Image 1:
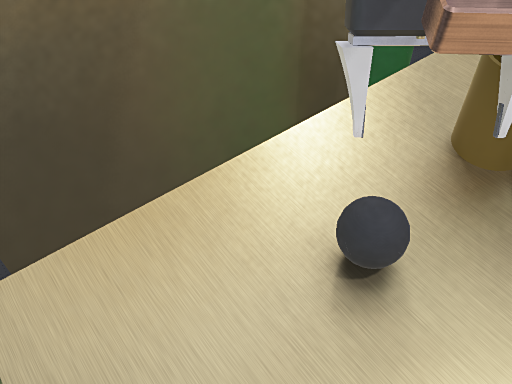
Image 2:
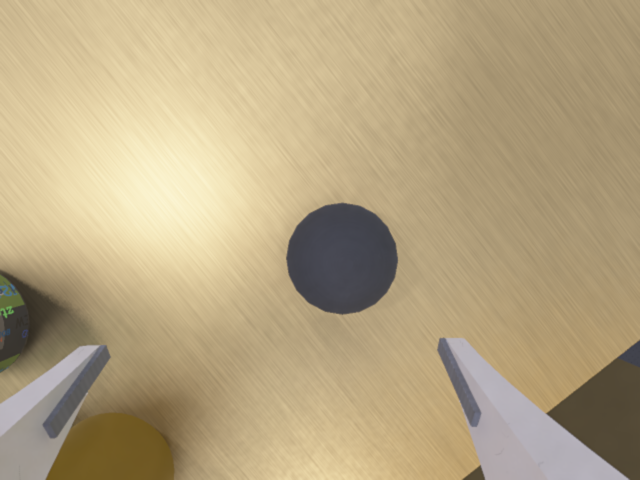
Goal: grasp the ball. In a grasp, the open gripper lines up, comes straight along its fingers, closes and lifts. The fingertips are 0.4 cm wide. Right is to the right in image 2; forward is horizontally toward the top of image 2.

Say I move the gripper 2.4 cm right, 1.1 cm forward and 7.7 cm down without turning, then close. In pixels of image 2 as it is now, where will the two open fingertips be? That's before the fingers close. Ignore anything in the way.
[254, 268] and [429, 265]

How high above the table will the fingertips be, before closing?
3.4 cm

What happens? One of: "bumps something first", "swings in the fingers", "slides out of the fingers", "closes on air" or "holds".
holds

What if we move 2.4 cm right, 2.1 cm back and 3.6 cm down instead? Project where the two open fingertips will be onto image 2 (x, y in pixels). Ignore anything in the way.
[236, 369] and [466, 364]

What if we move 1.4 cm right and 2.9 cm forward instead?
[162, 237] and [493, 232]

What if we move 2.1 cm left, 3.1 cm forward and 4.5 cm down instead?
[121, 227] and [343, 224]

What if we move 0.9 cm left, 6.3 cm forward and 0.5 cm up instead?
[53, 92] and [413, 90]
